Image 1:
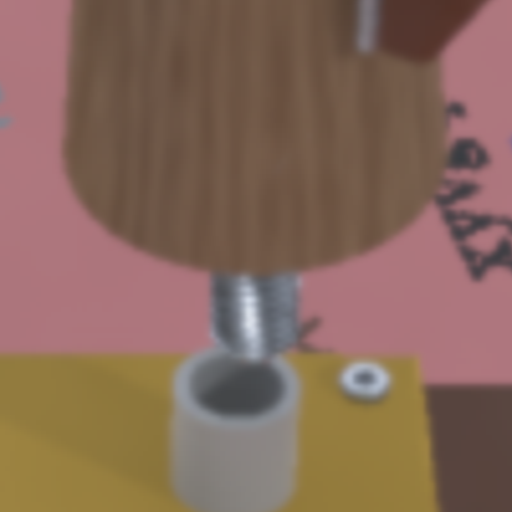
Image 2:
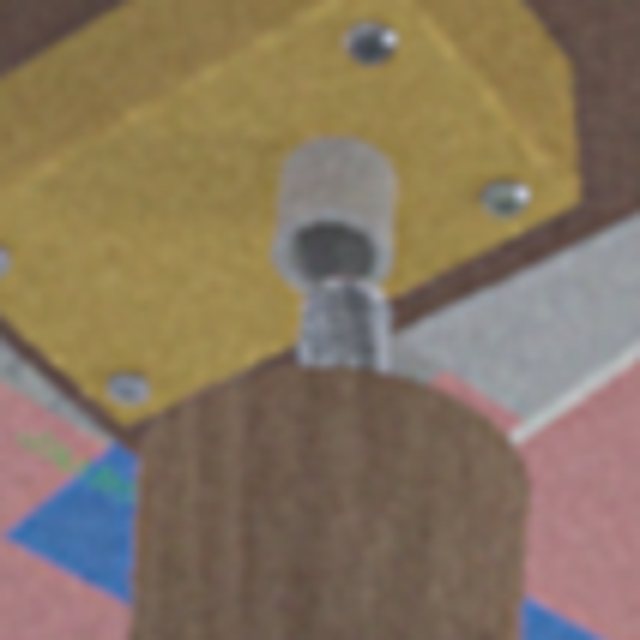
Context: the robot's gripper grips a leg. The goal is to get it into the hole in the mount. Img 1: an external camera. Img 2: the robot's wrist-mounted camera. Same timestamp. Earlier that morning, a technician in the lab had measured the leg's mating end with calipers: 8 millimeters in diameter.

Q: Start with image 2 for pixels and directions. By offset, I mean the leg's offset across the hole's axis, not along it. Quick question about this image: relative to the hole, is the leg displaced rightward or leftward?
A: It's displaced rightward.
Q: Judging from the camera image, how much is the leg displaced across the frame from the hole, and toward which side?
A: 2 mm toward the right
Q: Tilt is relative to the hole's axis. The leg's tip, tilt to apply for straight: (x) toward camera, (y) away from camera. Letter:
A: y
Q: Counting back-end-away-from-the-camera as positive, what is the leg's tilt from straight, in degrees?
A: 3 degrees
